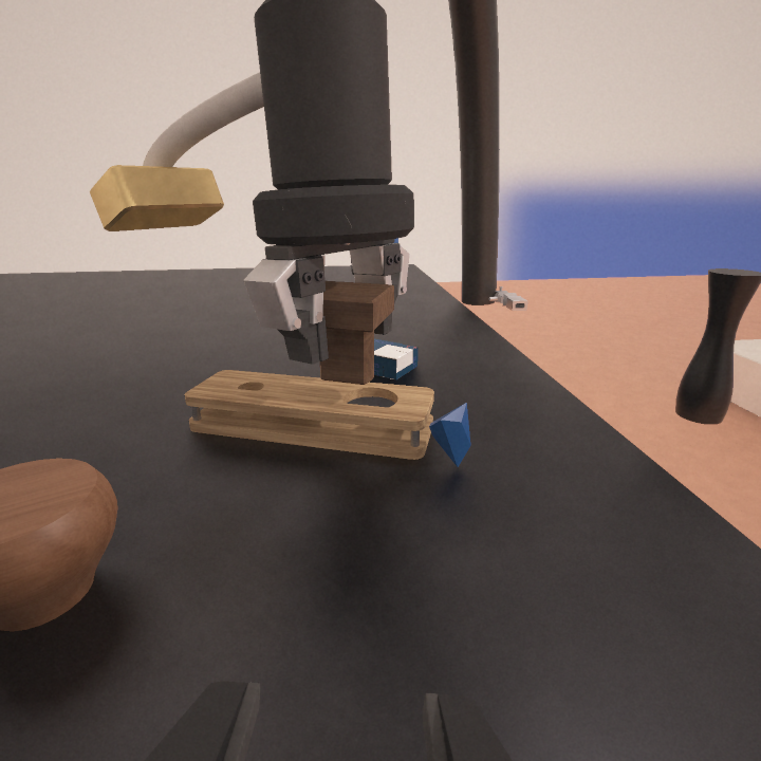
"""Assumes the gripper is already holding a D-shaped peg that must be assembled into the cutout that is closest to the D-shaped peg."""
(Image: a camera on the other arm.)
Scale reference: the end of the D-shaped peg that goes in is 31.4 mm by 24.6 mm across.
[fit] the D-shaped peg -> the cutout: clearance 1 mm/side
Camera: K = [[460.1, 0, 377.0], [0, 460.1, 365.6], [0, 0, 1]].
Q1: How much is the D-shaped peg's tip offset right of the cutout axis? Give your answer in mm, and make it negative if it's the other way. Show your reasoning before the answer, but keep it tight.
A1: Lower end at (347, 377), cutout at (370, 398)
Gap along the axis ≈ 15.0 mm
Pushed straight in, it lands at (348, 400)
Its miss has a component of 22.2 px left
Scale that way ≈ 1.67 px/mm
Offset = 22.2 / 1.67 = 13.3 mm
Answer: -13.3
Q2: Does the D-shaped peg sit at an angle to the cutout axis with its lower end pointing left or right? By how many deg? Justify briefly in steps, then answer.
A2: Lower end at (347, 377)
50 mm back along its center line: (345, 292)
If it were straight, that would be at (344, 292)
The difference has a component of 1.2 px right
At about 1.83 px/mm, that's 1.2 / 1.83 = 0.7 mm
Its top leans asin(0.7 / 50) = 1° that way, so its lower end points left
Answer: 1 deg left
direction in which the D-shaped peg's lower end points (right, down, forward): [0.00, 0.93, 0.36]
